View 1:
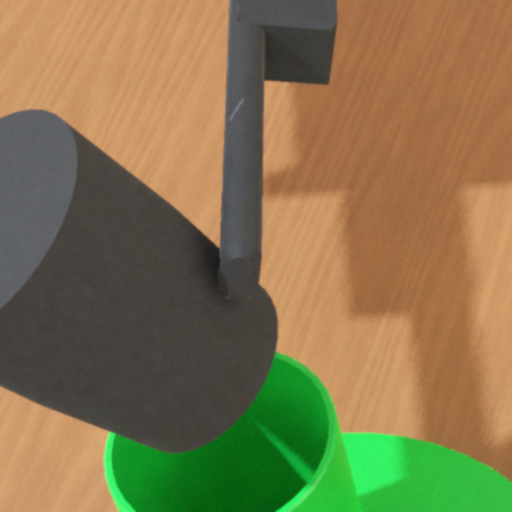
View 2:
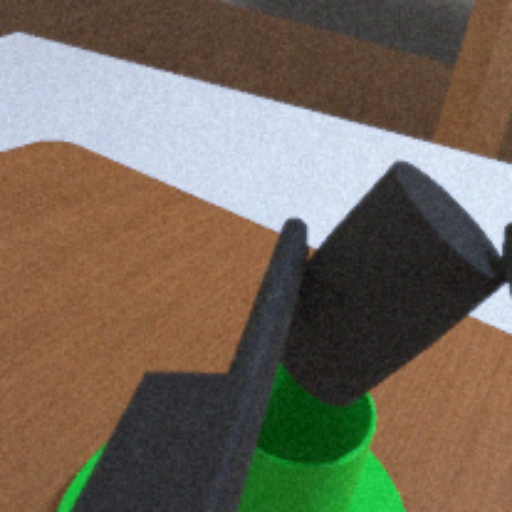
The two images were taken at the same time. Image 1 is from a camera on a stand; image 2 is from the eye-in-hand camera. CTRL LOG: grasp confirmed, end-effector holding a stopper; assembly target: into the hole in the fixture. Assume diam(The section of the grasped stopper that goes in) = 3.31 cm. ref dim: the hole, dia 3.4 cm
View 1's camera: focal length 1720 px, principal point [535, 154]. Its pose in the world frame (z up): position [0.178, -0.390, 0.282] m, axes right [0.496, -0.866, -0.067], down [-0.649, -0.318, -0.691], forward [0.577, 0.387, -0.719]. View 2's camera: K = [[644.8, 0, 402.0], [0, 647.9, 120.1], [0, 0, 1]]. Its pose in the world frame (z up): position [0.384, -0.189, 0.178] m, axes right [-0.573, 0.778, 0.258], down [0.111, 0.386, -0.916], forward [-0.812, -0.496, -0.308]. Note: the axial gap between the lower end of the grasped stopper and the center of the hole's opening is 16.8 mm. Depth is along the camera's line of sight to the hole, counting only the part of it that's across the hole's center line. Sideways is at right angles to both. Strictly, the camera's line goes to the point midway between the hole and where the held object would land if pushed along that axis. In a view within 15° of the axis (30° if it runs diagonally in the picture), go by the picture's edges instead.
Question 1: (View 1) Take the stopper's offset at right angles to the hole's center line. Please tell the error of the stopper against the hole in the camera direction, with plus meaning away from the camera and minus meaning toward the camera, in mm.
+2 mm

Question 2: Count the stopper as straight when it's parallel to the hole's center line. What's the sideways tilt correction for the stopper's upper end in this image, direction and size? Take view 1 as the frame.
Right, 29°

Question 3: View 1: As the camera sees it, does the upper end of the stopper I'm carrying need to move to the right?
Yes
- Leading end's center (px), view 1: [203, 363]
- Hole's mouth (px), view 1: [220, 438]
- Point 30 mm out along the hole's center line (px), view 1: [178, 318]
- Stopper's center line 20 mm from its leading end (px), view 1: [109, 305]
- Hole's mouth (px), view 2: [303, 403]
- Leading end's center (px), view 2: [314, 350]
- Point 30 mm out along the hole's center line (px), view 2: [331, 298]
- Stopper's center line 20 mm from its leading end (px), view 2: [374, 293]
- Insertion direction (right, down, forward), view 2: [-0.26, 0.92, 0.31]
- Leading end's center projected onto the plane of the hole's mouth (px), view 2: [299, 408]
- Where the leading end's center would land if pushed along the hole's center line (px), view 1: [225, 428]

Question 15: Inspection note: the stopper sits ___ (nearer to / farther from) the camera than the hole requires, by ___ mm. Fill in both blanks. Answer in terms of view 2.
Nearer to, 2 mm

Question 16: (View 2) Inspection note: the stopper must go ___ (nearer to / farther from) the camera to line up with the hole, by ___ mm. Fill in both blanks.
Farther from, 2 mm

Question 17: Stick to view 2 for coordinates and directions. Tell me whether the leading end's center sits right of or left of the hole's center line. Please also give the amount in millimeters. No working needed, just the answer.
1 mm left

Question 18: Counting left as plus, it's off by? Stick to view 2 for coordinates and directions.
1 mm

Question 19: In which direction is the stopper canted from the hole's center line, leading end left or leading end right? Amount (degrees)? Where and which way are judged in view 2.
29° left

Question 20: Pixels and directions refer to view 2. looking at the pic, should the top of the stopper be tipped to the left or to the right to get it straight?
left
